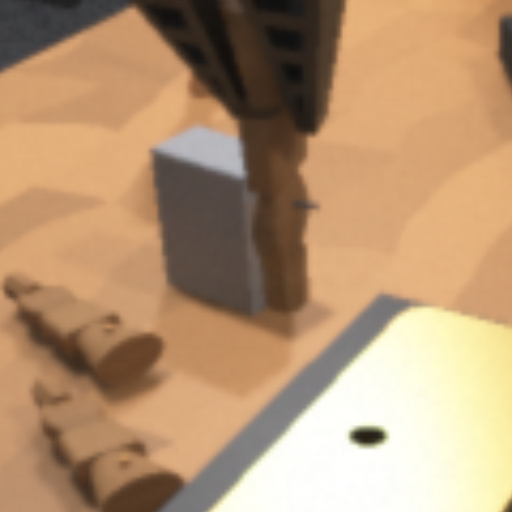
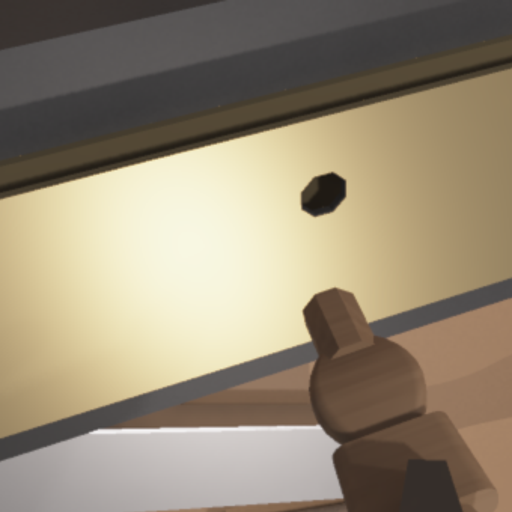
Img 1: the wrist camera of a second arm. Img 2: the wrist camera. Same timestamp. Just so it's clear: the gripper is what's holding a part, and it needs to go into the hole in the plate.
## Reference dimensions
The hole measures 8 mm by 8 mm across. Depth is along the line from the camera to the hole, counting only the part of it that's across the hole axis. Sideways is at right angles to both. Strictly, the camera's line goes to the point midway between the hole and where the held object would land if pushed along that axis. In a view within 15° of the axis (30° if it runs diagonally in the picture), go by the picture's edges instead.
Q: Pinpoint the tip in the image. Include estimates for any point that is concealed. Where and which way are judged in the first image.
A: (286, 300)
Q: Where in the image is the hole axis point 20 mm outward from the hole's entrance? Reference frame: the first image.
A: (367, 350)
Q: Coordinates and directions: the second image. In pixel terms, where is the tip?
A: (328, 307)
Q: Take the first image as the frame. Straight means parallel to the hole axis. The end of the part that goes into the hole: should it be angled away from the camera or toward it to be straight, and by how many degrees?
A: Toward the camera, 5°
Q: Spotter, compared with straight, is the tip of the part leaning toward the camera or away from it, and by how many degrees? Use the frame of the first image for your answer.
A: Away from the camera, 5°
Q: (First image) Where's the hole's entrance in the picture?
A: (367, 435)
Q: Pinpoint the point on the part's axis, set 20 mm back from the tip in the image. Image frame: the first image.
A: (279, 200)
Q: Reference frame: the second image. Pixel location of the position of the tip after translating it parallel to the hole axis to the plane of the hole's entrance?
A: (242, 169)
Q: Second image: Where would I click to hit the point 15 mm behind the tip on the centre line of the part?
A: (363, 383)
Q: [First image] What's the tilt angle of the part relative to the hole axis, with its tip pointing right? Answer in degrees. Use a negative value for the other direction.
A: +1
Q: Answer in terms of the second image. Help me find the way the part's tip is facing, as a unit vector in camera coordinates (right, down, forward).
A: [-0.32, -0.76, 0.56]
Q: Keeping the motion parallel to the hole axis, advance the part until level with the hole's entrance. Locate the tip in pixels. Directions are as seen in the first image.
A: (295, 459)
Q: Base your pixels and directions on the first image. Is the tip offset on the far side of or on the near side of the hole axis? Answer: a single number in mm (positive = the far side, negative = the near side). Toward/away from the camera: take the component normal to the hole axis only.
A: -7.9
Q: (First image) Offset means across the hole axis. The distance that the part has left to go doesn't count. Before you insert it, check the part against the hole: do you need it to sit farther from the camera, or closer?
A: Farther
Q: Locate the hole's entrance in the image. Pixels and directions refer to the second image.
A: (323, 195)
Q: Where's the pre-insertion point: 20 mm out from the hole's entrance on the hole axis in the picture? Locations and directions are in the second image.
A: (372, 265)
